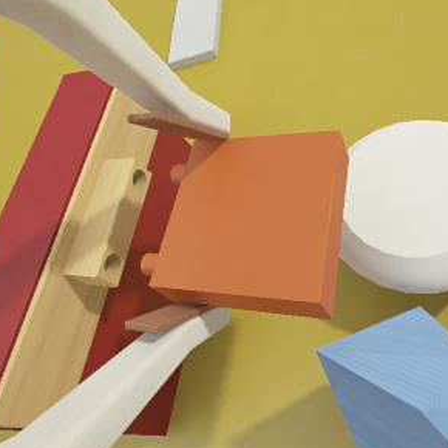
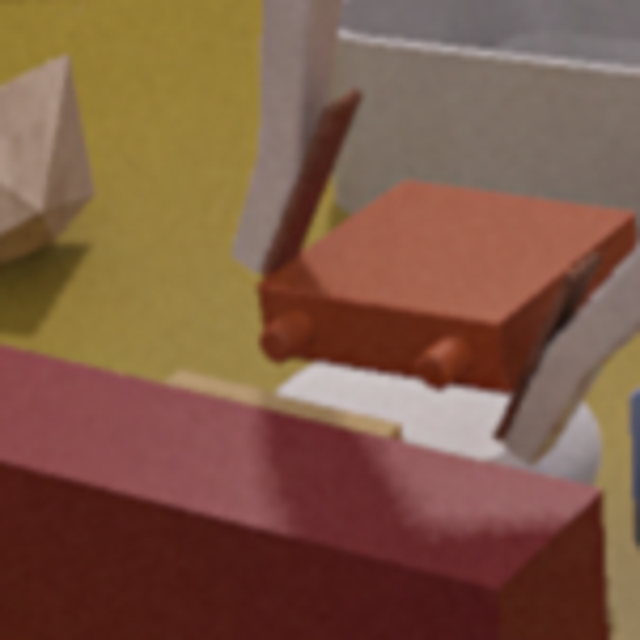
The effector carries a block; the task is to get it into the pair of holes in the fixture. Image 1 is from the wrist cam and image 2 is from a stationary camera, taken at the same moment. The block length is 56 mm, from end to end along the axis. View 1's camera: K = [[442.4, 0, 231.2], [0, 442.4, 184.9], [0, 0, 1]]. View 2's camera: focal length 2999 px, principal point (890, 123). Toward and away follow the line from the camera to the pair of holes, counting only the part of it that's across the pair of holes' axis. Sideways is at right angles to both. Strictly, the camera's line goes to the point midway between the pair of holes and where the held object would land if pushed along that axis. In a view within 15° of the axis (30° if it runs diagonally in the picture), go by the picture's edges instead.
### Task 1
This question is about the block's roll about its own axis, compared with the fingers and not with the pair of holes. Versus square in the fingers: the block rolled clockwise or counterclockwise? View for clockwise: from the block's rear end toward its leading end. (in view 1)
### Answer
Clockwise

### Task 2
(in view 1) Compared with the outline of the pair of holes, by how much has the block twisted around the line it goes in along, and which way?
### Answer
Clockwise, 3°.

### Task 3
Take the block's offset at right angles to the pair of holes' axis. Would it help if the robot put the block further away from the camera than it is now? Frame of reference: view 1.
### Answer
Yes

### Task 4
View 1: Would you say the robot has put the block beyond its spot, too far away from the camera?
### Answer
No

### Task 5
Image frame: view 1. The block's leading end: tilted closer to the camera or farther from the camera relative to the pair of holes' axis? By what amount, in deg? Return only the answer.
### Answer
0°
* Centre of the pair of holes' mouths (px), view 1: (126, 220)
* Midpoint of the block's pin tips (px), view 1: (161, 217)
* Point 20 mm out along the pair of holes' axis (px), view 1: (176, 221)
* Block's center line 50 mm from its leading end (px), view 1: (316, 219)
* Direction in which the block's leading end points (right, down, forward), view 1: [-0.90, 0.02, 0.44]
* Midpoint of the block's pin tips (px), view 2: (351, 360)
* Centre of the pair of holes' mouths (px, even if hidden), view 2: (293, 426)
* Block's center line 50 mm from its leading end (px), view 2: (507, 241)
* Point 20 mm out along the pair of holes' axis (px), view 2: (362, 373)
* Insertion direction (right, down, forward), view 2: [-0.41, 0.36, -0.84]
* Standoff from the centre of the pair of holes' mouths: 16.9 mm
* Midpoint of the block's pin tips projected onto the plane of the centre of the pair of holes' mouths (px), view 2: (292, 405)
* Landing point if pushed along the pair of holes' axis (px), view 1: (119, 216)
